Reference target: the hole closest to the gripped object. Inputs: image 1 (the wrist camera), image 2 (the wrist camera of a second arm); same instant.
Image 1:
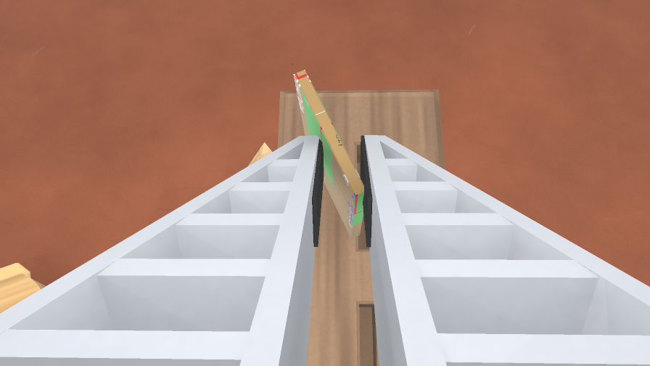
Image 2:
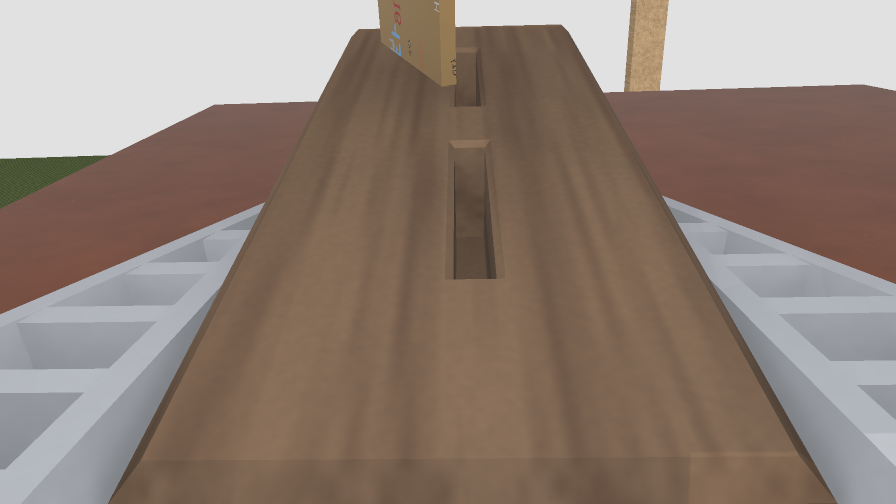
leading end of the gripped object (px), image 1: (332, 190)
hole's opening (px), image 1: (365, 194)
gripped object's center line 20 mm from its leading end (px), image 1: (330, 157)
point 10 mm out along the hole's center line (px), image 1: (367, 180)
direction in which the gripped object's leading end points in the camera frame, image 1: [0.04, 0.32, 0.95]
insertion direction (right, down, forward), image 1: [0.04, 0.32, 0.95]
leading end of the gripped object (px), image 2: (415, 62)
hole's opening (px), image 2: (466, 73)
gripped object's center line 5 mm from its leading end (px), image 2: (413, 27)
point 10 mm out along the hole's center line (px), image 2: (465, 1)
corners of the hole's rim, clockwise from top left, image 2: (454, 48), (476, 48), (481, 104), (454, 104)
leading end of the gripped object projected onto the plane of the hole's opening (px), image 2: (415, 73)
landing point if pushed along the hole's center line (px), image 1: (332, 192)

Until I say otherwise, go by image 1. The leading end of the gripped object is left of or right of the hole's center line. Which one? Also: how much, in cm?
0.75 cm left

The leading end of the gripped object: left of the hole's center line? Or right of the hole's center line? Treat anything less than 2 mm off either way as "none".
left

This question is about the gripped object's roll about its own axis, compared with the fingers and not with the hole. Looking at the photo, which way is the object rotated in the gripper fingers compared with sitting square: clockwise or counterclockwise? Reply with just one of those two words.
counterclockwise

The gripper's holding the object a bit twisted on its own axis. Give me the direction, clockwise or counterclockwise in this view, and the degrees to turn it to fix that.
Clockwise, 25.0°

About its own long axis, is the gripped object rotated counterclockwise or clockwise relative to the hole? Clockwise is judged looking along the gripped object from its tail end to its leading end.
counterclockwise

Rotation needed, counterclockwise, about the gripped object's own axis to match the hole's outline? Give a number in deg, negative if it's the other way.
-25.0
